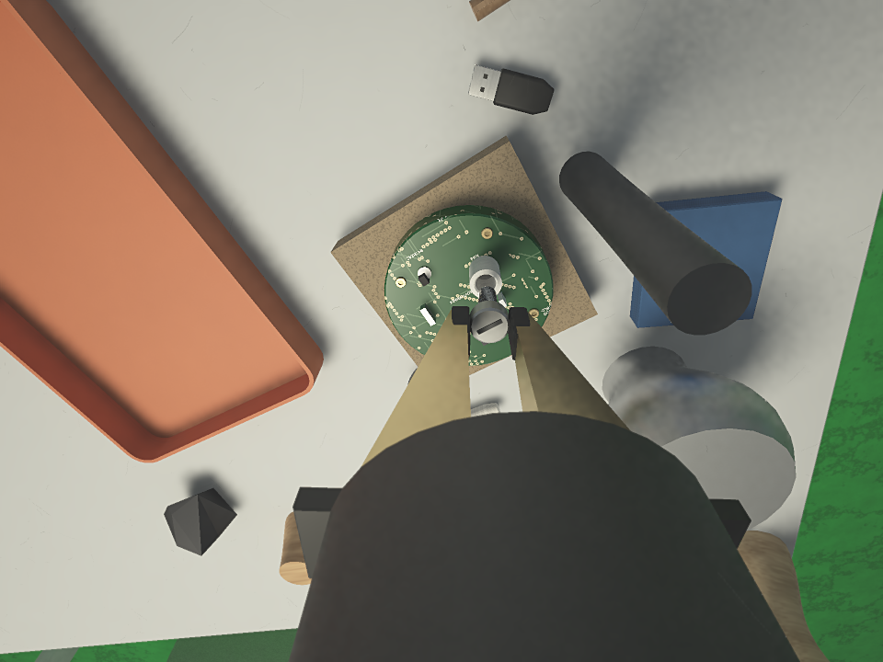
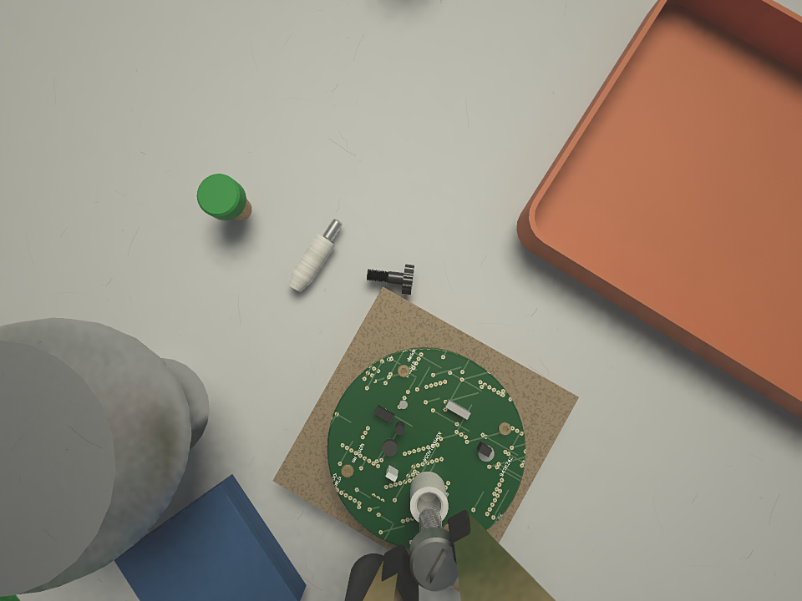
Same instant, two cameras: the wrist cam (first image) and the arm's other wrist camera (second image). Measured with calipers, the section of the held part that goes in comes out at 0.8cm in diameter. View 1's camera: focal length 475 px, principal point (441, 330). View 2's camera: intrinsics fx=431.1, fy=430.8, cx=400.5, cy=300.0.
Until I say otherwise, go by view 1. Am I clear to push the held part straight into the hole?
Yes. It's lined up and straight, so slide it straight in.
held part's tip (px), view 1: (487, 294)
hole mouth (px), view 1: (485, 284)
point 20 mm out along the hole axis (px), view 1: (488, 304)
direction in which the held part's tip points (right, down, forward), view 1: [0.05, -0.49, 0.87]
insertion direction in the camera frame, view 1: [0.03, -0.50, 0.86]
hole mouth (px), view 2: (429, 506)
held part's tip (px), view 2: (429, 518)
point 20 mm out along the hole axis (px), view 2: (431, 532)
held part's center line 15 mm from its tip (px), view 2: (432, 540)
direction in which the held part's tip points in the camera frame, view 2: [0.00, 0.04, 1.00]
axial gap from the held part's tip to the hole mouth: 10 mm
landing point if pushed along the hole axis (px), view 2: (428, 506)
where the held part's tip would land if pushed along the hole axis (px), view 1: (485, 284)

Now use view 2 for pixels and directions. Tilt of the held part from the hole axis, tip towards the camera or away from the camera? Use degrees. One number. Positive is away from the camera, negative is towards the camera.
-1

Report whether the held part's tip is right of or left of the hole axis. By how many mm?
0 mm
